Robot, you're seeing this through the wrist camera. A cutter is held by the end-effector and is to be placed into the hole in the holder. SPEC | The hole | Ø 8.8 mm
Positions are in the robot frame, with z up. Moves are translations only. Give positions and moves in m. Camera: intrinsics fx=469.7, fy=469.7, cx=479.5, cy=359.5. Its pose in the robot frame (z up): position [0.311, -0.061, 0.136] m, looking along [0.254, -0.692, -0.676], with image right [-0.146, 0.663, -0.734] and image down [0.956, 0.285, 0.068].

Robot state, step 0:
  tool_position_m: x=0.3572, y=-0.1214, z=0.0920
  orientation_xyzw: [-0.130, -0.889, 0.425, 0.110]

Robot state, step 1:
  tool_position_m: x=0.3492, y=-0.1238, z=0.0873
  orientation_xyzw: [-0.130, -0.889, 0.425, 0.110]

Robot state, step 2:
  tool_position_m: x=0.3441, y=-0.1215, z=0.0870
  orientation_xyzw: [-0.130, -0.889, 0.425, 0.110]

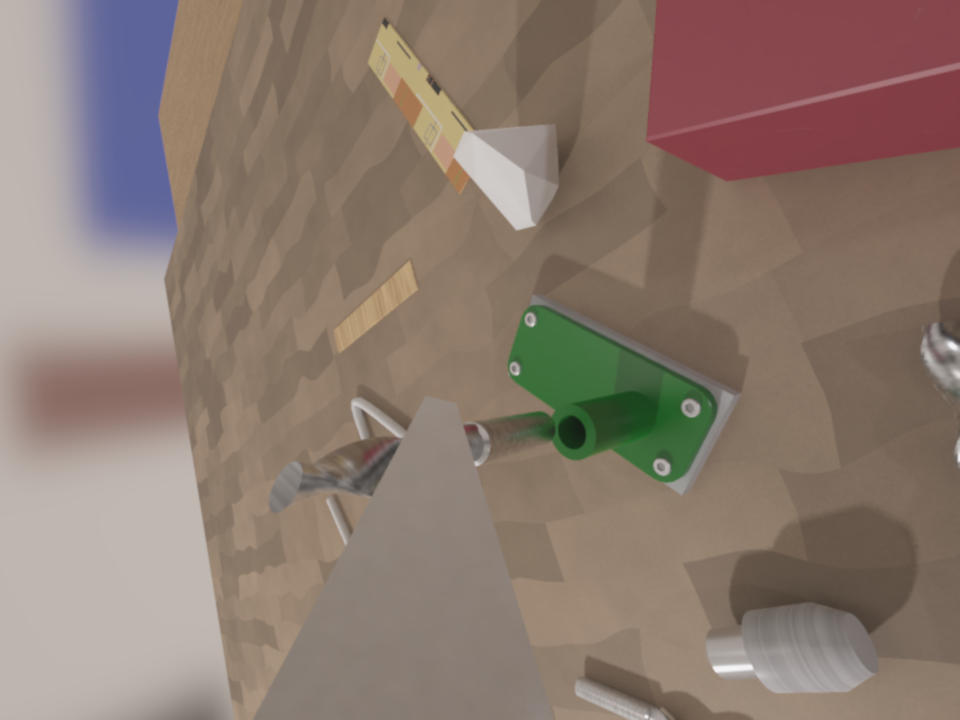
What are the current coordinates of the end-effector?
x=0.3441, y=-0.1215, z=0.0870

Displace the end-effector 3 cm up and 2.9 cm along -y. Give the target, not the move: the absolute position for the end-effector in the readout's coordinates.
x=0.3441, y=-0.1505, z=0.1170

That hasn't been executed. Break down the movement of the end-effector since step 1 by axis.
x=-0.0051, y=0.0023, z=-0.0003

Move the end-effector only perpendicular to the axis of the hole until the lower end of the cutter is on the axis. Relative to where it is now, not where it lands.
x=0.0012, y=0.0036, z=0.0000
